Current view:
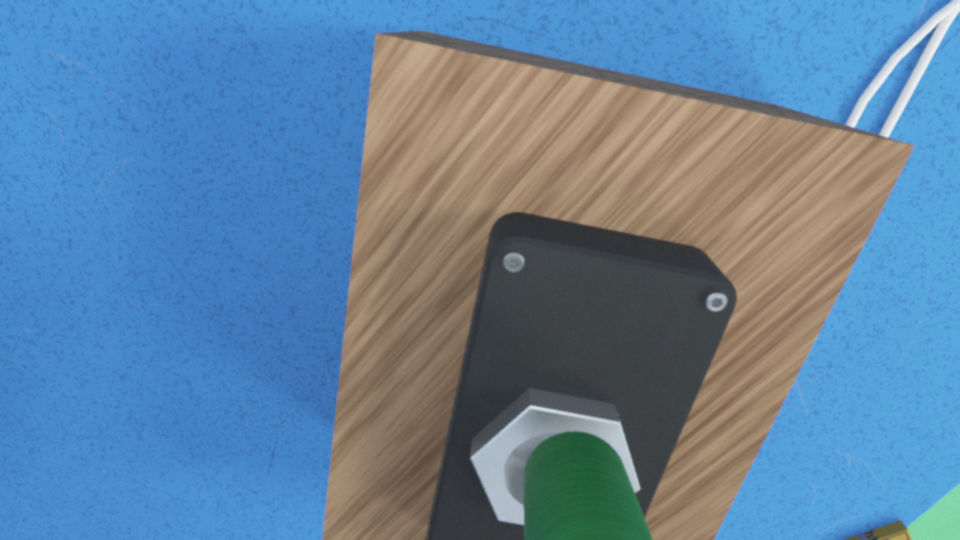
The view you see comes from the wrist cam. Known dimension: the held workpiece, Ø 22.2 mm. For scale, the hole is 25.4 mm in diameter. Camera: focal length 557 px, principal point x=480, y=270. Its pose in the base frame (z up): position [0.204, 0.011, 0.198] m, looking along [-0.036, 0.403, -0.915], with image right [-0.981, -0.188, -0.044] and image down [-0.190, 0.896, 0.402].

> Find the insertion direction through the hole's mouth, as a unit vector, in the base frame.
[0.00, 0.00, -1.00]
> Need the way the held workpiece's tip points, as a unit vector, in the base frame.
[-0.08, 0.26, -0.96]
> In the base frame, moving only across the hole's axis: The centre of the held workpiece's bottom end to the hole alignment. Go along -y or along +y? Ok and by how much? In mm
+y, 9.4 mm
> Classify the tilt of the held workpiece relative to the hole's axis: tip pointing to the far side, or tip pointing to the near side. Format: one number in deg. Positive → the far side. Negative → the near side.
16
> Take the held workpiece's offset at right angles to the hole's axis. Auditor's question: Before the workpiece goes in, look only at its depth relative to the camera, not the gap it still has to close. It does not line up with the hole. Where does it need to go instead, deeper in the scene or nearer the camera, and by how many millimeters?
Deeper in the scene, 8.6 mm
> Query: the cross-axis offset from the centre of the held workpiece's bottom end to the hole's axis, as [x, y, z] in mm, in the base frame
[0.9, 9.4, 0.0]
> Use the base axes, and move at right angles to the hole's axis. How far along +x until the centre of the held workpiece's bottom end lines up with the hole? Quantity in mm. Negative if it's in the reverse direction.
0.9
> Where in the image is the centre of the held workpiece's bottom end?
x=574, y=479
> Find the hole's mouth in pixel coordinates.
x=555, y=474
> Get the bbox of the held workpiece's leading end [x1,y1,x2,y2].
[523, 431, 626, 527]
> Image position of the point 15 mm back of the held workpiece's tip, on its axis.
x=582, y=520
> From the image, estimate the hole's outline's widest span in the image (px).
105 px
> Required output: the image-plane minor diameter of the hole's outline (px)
80 px
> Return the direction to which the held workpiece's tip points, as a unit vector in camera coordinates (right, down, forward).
[0.07, -0.14, 0.99]
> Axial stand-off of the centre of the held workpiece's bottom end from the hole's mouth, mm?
10.8 mm
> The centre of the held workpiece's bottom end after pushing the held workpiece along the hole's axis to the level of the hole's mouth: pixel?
x=569, y=445
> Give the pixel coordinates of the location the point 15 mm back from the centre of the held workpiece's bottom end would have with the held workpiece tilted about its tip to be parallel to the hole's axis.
x=583, y=538
